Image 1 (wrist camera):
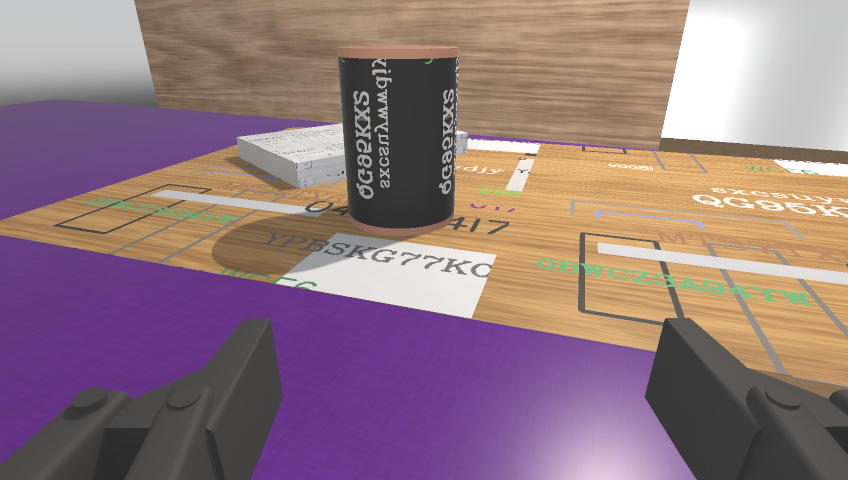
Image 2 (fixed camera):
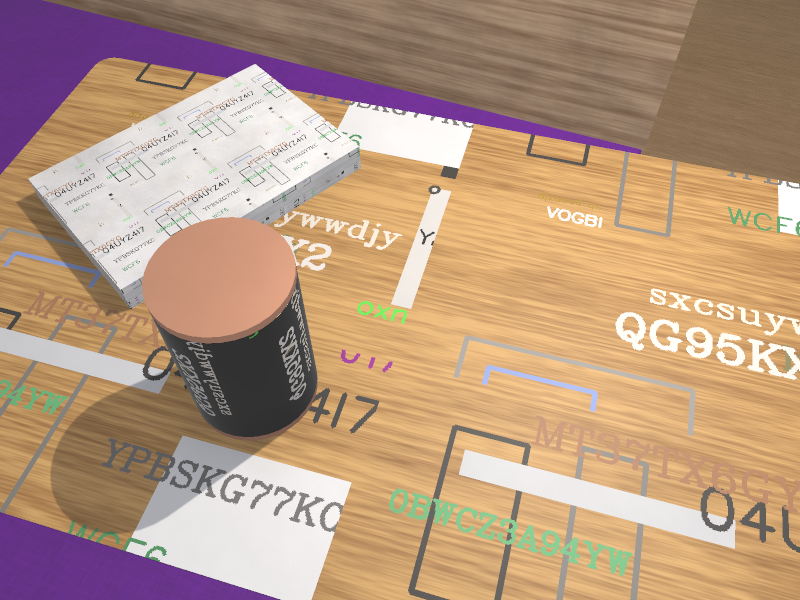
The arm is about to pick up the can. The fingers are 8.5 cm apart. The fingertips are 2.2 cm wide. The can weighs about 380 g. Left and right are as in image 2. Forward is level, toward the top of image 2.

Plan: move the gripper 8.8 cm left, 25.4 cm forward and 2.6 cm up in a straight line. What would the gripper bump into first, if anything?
The can
